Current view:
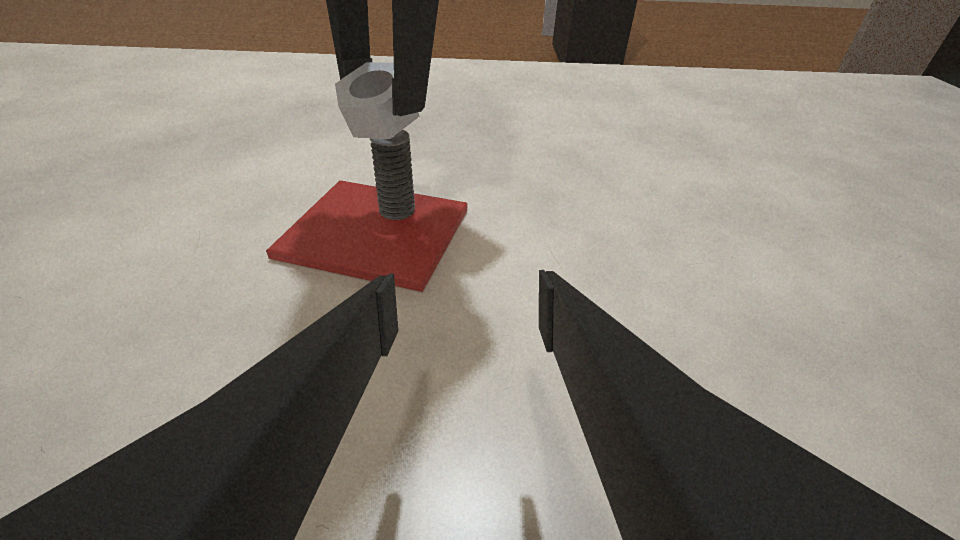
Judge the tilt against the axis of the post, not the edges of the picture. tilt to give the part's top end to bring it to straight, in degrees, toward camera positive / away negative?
-13°

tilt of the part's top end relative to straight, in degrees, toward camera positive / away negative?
+13°

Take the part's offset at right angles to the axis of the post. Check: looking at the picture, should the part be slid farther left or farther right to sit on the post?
Farther right

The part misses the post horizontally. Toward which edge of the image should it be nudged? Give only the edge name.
right

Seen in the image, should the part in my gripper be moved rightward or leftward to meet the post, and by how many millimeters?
Rightward, 1.6 mm

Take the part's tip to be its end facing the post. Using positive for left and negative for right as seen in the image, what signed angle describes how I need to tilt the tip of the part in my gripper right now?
14°
